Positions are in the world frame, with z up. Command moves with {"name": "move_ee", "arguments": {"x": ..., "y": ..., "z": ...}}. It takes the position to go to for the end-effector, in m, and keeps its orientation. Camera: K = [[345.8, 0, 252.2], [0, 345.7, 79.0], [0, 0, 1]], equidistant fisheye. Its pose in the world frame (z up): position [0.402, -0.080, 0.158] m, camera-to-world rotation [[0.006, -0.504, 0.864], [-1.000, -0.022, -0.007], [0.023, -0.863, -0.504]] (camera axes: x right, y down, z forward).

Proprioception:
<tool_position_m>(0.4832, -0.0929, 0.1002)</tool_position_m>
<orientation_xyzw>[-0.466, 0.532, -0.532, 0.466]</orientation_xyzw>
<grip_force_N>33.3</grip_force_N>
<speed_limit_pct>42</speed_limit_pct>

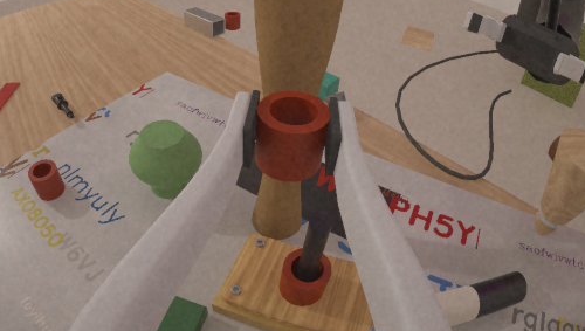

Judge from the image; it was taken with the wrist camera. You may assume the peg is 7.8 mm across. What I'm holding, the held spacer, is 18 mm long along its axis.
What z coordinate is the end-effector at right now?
0.1002
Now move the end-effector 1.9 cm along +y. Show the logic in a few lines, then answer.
Now at (0.4832, -0.0929, 0.1002)
Move by (0.0000, 0.0190, 0.0000)
x: 0.4832 + 0.0000 = 0.4832
y: -0.0929 + 0.0190 = -0.0739
z: 0.1002 + 0.0000 = 0.1002
So: {"name": "move_ee", "arguments": {"x": 0.4832, "y": -0.0739, "z": 0.1002}}
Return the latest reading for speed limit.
42%
